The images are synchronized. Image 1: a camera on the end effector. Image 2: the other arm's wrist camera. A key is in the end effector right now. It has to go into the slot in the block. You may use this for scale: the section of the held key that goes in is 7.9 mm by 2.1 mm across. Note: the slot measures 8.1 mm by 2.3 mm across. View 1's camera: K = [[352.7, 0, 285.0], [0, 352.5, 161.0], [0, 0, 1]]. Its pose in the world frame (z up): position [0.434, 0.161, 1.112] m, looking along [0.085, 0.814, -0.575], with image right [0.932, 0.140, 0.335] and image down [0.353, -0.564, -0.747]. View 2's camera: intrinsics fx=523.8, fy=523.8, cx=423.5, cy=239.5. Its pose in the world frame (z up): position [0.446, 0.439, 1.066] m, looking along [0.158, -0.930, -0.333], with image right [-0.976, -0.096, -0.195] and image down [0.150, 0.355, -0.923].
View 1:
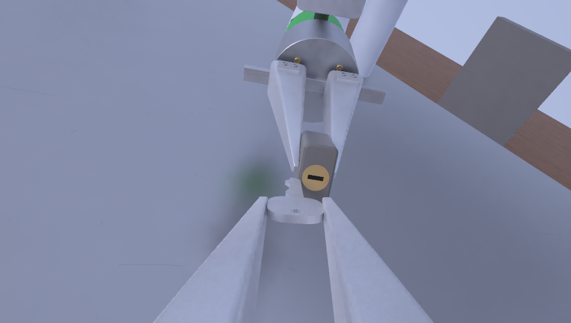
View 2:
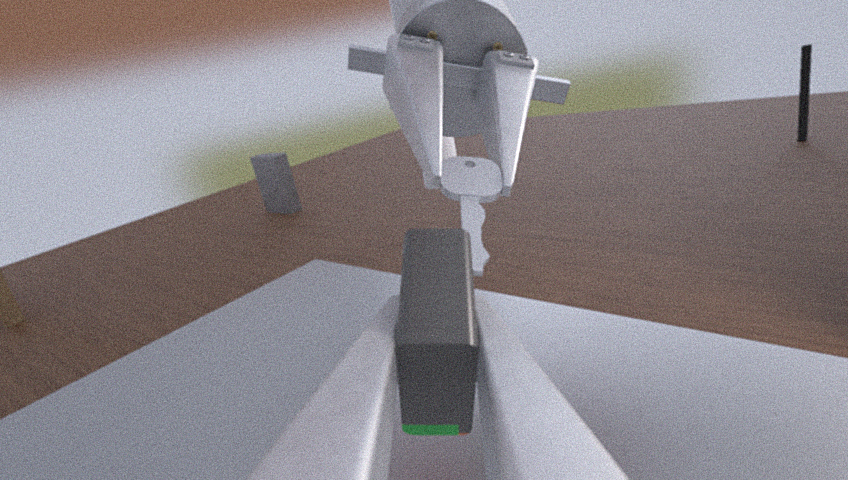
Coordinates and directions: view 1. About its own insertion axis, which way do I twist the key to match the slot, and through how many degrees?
Clockwise, through 6 degrees.
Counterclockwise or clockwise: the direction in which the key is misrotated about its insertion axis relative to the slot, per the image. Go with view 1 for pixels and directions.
counterclockwise
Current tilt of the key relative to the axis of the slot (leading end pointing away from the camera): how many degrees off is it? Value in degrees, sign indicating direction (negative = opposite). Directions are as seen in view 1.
3
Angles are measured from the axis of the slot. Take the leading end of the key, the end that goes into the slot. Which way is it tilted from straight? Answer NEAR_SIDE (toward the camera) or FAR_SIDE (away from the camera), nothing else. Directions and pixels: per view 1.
FAR_SIDE
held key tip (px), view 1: (292, 179)
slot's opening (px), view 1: (315, 177)
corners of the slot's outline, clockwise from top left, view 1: (308, 174), (323, 177), (322, 181), (307, 178)
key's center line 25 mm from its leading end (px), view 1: (293, 194)
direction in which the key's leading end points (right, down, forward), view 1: [-0.01, -0.21, 0.98]
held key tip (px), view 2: (478, 273)
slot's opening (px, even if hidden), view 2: (437, 272)
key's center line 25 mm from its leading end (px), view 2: (473, 215)
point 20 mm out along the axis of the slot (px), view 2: (437, 226)
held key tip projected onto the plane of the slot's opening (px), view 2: (478, 278)
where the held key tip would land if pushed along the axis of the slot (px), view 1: (292, 178)
